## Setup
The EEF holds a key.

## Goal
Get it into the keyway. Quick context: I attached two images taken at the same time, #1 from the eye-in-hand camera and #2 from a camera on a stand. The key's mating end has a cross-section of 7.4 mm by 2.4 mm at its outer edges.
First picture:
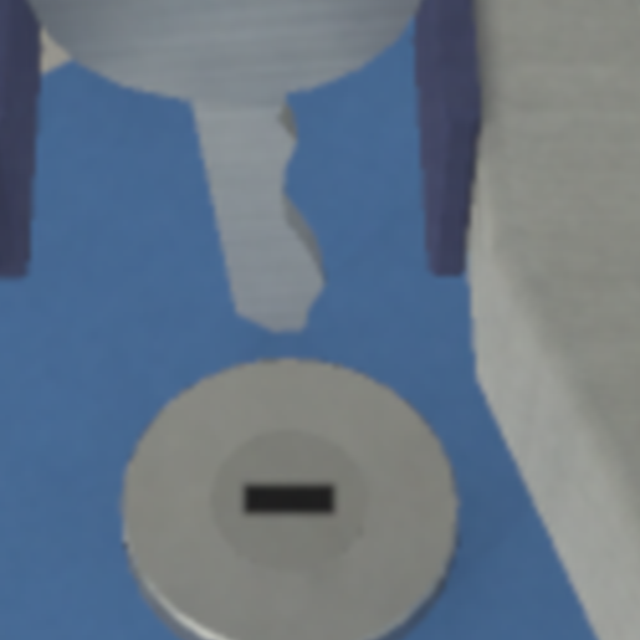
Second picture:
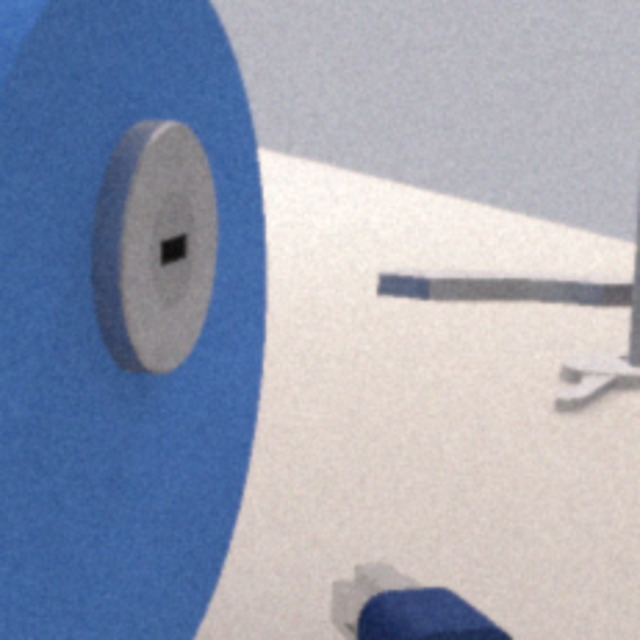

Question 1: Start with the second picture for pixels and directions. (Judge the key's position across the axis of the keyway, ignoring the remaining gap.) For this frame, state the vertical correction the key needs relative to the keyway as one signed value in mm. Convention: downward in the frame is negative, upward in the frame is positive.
+3 mm

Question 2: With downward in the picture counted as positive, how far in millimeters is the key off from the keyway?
+3 mm

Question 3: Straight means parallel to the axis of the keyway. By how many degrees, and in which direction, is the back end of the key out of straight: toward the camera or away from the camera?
6°, away from the camera

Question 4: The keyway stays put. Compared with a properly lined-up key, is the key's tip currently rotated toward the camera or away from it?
The tip is rotated 6° toward the camera.
